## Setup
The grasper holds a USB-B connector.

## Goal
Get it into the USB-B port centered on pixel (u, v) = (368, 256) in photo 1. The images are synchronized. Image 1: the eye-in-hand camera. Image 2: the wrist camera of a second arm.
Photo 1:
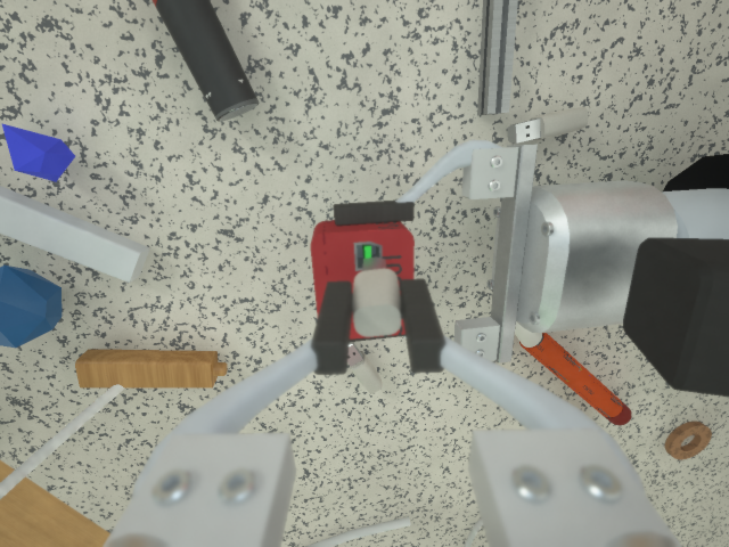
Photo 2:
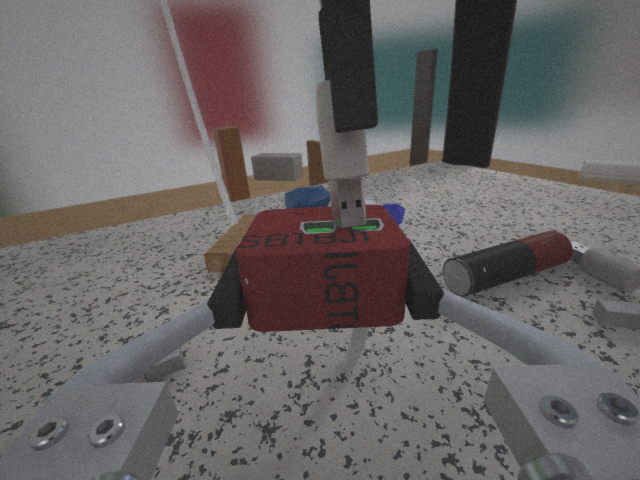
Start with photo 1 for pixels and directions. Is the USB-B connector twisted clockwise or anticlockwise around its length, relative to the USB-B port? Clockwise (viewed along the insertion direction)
Anticlockwise
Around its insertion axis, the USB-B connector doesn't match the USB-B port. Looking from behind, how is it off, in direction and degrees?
Counter-clockwise by 5°
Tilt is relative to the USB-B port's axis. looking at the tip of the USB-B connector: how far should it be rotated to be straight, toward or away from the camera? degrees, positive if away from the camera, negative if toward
+3°
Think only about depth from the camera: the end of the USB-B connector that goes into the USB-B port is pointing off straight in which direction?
Toward the camera
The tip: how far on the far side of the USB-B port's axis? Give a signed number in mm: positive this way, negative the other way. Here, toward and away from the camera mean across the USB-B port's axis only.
4.4
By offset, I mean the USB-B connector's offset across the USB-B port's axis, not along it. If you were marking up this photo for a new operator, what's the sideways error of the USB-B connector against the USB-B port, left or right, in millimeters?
Right, 1.0 mm
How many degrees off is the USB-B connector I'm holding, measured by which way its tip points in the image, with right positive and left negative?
7°
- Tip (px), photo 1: (375, 267)
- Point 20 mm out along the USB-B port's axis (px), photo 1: (375, 277)
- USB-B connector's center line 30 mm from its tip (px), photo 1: (377, 315)
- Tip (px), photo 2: (350, 224)
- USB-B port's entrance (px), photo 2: (364, 224)
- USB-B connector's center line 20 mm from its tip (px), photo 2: (342, 143)
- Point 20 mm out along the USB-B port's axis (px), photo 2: (365, 146)
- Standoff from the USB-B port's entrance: 1.2 mm
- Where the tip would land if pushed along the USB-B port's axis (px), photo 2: (350, 228)
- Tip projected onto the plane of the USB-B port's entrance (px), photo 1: (375, 266)
